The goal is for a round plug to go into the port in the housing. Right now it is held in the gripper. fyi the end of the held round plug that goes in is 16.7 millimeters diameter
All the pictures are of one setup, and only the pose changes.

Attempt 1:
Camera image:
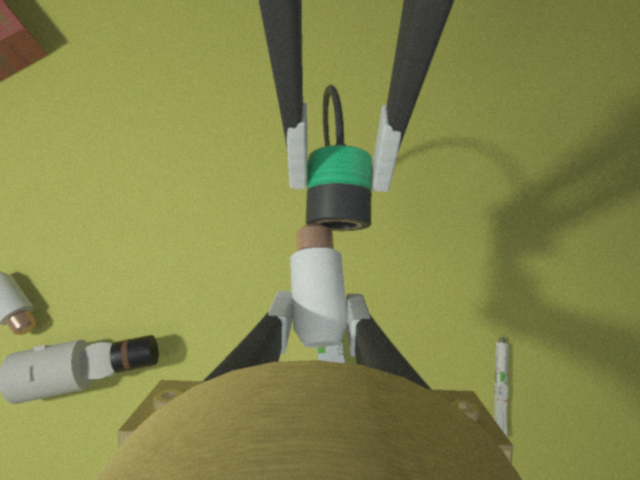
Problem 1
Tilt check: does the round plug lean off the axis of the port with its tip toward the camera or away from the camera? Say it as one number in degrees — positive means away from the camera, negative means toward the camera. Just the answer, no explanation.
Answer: 13
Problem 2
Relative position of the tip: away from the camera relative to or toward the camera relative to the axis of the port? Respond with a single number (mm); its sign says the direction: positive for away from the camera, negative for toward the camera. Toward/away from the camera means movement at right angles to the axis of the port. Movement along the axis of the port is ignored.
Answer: 2.0
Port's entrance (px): [338, 225]
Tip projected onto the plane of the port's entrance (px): [314, 225]

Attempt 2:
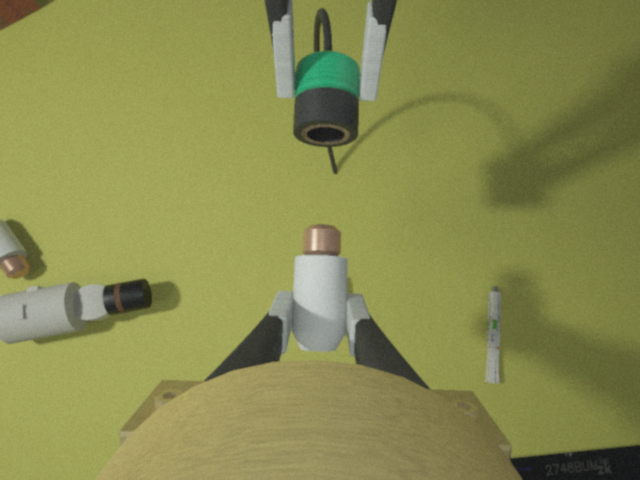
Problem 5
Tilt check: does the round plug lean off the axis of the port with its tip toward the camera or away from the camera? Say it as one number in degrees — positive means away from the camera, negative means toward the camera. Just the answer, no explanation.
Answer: 0
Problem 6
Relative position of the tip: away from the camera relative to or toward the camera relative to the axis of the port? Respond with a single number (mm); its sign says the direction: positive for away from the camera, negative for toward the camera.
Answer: -0.1
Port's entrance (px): [325, 135]
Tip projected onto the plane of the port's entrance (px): [325, 134]

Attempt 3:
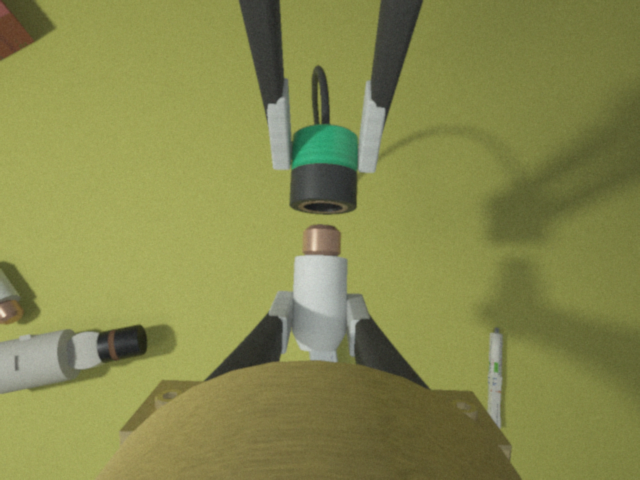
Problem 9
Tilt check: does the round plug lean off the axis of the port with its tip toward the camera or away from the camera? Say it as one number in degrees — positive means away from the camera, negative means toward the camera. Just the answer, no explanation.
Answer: 0
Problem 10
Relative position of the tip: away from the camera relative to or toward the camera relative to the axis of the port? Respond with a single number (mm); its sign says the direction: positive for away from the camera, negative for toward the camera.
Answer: 0.0
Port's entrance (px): [323, 207]
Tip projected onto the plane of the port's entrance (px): [323, 207]
